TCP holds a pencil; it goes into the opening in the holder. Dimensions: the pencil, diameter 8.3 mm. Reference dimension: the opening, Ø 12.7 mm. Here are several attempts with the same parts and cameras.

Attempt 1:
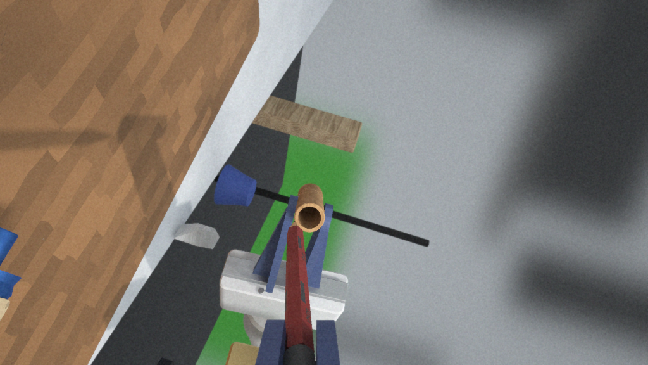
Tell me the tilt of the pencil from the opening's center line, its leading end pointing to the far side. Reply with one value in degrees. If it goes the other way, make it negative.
+0.6
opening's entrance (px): (309, 217)
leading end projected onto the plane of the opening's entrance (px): (294, 220)
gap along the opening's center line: 4 mm

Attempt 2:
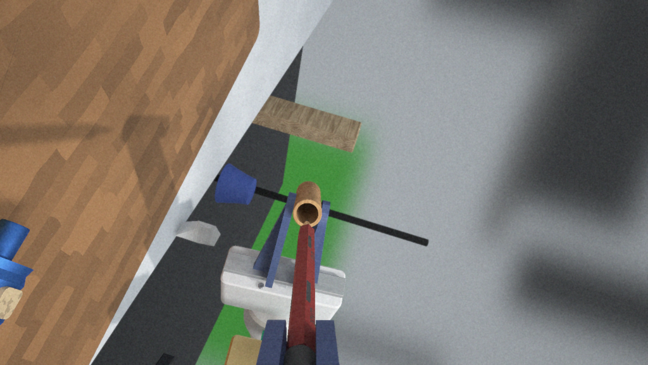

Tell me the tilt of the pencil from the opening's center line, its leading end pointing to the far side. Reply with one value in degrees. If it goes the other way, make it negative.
0.0
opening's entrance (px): (307, 213)
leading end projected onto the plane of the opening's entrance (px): (307, 213)
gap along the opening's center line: 14 mm

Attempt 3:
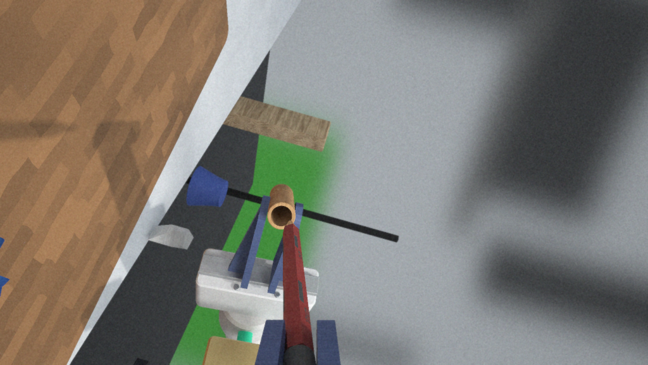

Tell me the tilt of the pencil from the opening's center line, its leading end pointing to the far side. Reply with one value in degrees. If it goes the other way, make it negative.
0.0
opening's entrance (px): (281, 216)
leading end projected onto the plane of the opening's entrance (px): (289, 208)
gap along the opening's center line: 24 mm

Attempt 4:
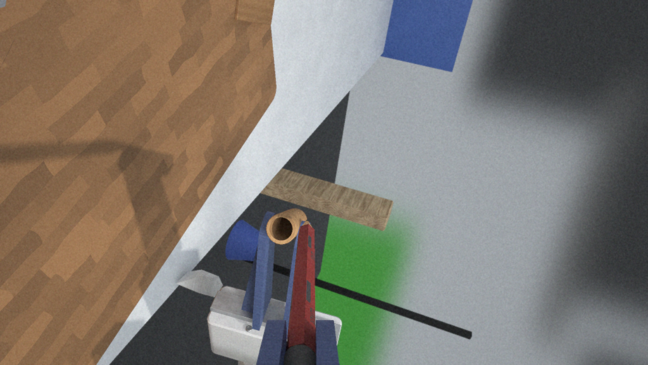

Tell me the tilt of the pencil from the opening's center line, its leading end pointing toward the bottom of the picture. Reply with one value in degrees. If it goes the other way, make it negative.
-11.5
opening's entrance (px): (281, 228)
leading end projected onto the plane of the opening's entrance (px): (307, 220)

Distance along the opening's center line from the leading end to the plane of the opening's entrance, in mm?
Hard to tell from nearly end-on: about 0 to 5 mm. A side view would help.
